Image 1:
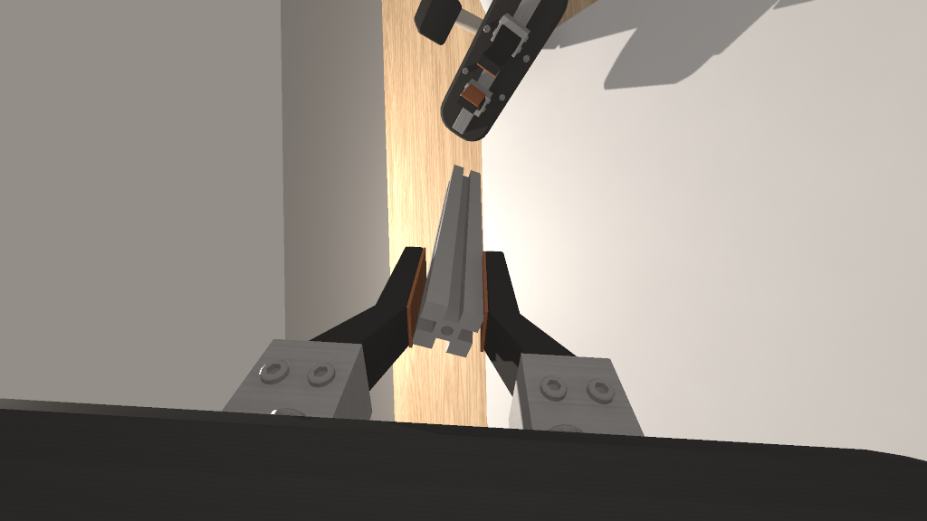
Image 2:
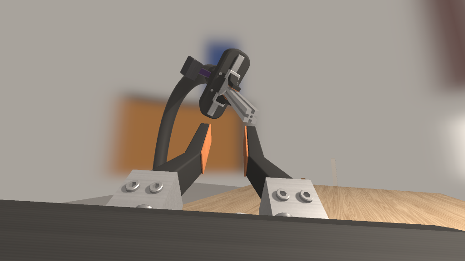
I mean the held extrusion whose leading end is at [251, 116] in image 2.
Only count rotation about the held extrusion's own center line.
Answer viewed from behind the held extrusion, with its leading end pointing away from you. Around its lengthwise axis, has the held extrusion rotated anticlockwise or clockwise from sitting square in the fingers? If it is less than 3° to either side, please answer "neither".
Clockwise
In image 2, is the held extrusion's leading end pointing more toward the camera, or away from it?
Toward
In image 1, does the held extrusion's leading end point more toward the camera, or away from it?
Away
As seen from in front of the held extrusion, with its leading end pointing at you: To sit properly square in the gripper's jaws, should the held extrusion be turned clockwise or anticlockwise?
Clockwise
